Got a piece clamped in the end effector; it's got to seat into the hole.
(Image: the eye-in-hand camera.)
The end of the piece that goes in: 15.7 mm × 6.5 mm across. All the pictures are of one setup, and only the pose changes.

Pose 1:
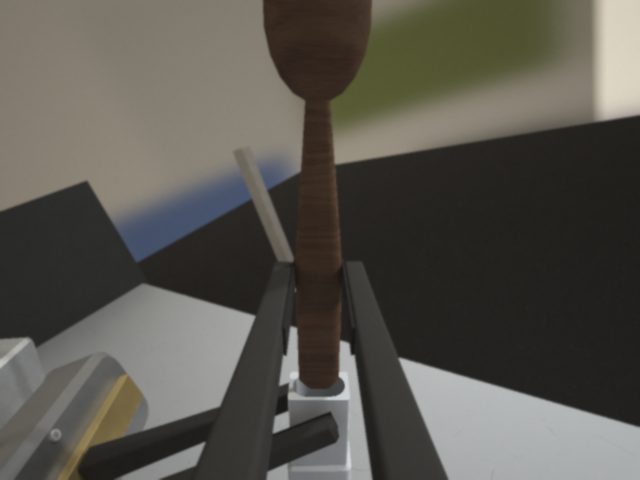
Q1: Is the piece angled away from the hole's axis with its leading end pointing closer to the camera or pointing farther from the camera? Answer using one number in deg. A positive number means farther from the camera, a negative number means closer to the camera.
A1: 0
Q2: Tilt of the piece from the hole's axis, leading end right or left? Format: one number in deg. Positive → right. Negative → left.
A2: 0
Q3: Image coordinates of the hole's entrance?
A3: (318, 385)

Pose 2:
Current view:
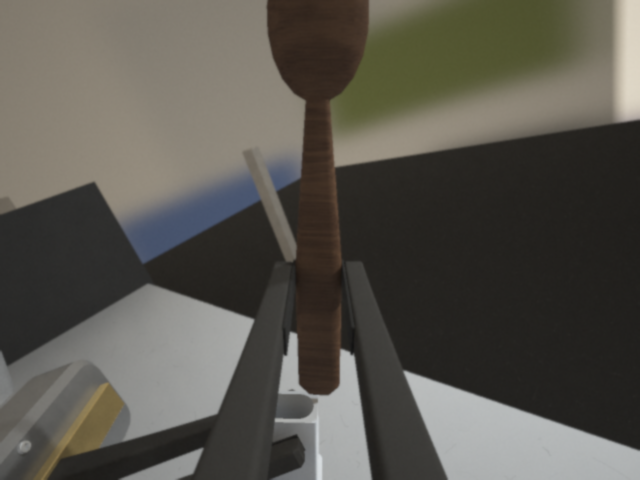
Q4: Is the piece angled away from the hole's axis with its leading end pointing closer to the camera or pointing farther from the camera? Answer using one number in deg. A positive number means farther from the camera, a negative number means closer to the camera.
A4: -4
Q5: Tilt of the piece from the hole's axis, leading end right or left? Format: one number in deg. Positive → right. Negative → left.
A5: 0
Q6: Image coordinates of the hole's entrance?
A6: (286, 405)

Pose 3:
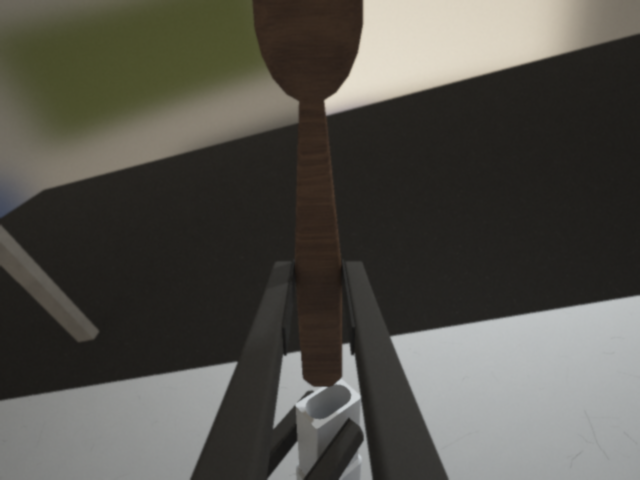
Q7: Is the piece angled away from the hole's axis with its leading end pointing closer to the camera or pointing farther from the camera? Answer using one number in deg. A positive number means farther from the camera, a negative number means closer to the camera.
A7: 1
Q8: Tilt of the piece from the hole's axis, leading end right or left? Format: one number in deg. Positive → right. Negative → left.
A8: 1
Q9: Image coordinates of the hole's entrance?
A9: (328, 400)

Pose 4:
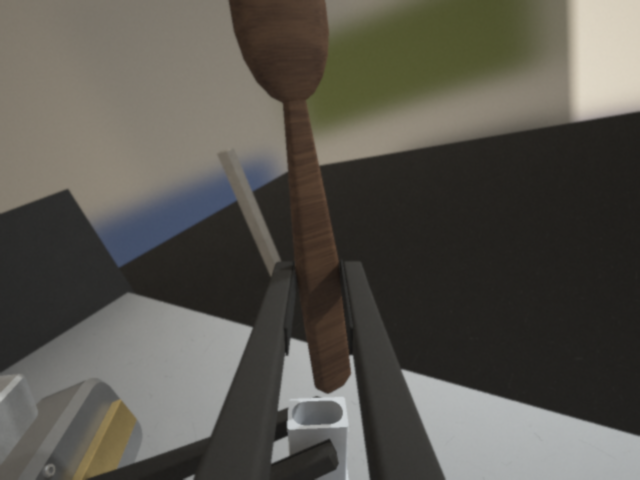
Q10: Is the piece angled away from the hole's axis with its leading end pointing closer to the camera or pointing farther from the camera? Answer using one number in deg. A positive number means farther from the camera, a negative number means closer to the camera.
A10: -1
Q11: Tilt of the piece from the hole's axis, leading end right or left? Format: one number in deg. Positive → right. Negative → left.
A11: 7
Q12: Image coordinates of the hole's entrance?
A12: (317, 412)

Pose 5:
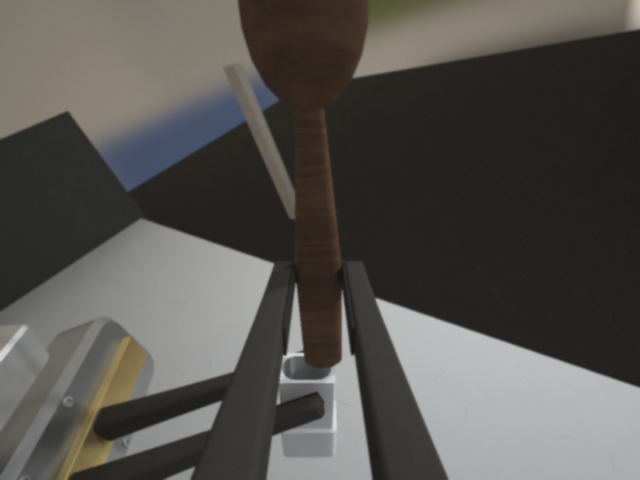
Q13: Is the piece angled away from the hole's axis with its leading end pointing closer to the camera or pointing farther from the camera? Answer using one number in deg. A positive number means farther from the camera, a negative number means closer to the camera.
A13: 0
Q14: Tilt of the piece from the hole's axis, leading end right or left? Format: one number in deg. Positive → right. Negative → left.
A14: 2
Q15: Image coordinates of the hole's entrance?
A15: (306, 367)

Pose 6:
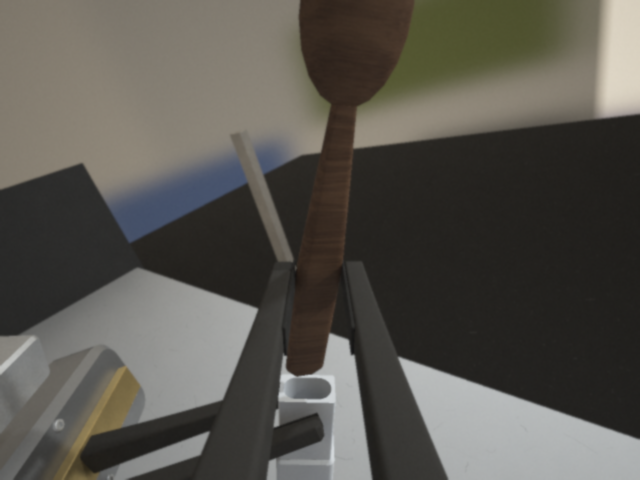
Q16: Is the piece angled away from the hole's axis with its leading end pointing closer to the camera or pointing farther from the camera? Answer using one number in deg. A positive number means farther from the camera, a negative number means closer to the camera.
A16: 5
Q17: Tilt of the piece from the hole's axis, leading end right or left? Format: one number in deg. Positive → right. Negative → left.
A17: -5
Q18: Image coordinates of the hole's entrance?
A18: (307, 387)

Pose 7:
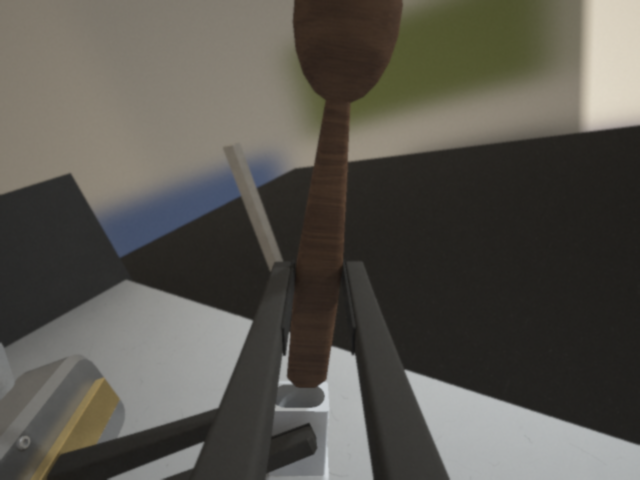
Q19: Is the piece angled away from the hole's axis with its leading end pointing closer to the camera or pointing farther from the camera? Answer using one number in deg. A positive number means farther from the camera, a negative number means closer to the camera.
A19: 0
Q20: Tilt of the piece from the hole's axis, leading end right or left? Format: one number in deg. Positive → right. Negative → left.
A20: -4
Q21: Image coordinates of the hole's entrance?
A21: (298, 395)
